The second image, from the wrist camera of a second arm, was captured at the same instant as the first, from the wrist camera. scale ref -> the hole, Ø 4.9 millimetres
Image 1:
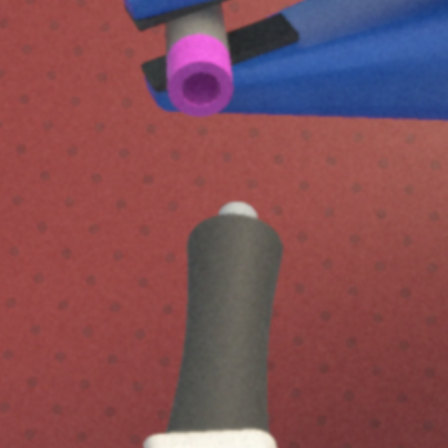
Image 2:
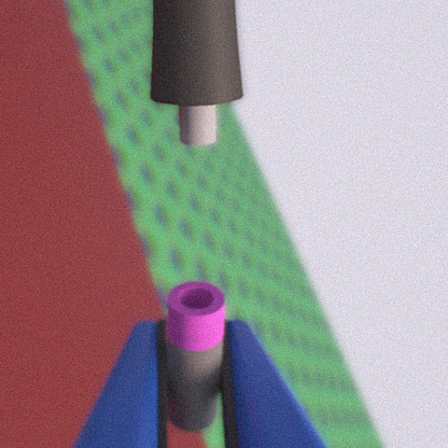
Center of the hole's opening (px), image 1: (200, 89)
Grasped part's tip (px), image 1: (237, 215)
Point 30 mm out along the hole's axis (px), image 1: (215, 244)
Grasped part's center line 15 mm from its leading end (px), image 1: (228, 315)
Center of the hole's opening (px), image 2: (196, 297)
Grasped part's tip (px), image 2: (197, 141)
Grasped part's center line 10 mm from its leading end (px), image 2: (195, 52)
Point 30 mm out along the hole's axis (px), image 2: (204, 90)
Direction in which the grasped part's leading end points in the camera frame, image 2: [0.02, 0.92, 0.40]
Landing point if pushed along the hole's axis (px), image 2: (191, 309)
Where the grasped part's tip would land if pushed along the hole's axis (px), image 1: (222, 90)

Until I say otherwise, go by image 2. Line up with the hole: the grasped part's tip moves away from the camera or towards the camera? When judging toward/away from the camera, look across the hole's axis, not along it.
Away

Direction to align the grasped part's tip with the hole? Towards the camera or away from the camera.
Away

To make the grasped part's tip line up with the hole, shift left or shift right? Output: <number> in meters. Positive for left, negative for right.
-0.001

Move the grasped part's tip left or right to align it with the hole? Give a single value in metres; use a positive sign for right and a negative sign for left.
0.001

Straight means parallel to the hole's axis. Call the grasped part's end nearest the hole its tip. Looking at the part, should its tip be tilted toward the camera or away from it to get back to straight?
away

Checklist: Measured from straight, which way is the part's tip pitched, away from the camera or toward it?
The tip is pitched 8° toward the camera.

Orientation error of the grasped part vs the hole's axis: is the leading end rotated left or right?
Right
